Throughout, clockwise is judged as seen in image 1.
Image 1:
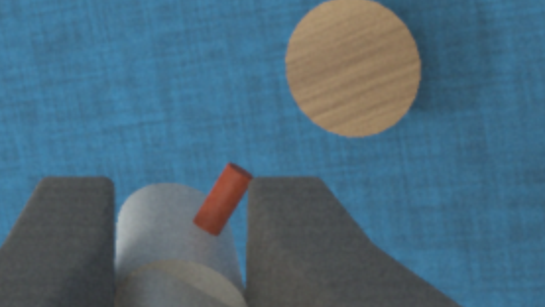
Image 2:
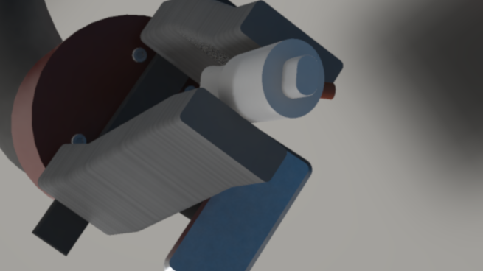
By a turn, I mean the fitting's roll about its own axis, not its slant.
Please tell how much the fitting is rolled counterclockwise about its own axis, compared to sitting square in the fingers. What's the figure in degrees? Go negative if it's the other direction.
-30
